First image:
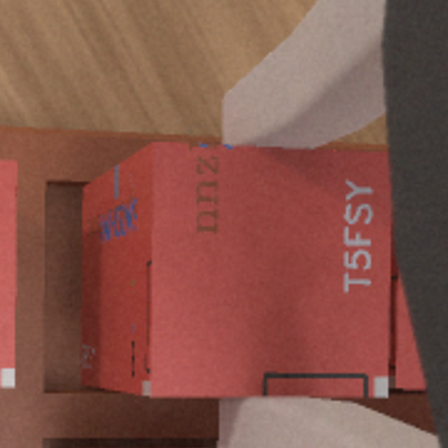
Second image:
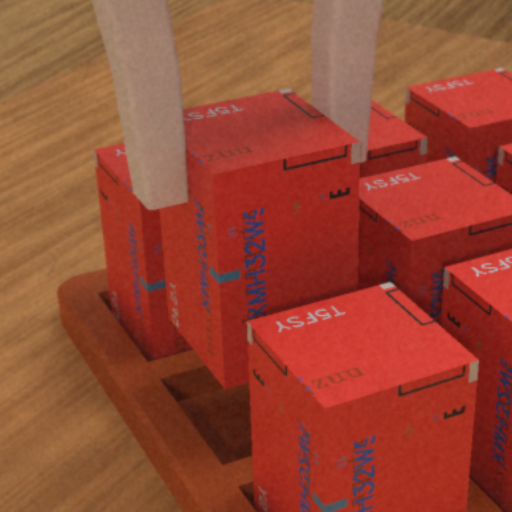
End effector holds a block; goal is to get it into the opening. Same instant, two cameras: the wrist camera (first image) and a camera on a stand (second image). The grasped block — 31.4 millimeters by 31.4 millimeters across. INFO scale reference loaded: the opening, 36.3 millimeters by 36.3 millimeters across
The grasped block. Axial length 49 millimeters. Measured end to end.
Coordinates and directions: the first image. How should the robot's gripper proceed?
It's lined up and straight, so guide it straight in.
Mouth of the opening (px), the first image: (147, 288)
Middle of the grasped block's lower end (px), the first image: (177, 288)
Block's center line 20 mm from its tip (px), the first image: (210, 282)
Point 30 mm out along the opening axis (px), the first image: (192, 281)
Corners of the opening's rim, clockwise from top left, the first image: (45, 180), (249, 188), (245, 393), (43, 392)
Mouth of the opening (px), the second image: (263, 397)
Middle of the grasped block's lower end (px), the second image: (260, 333)
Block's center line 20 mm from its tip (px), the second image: (258, 255)
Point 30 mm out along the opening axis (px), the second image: (259, 284)
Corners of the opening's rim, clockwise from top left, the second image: (159, 378), (297, 339), (371, 417), (222, 465)
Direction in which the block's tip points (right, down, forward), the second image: [-0.01, 0.84, 0.55]
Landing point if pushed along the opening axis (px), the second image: (262, 394)
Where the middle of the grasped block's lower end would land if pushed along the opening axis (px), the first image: (153, 291)

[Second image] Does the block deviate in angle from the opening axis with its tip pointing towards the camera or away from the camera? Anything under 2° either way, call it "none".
none
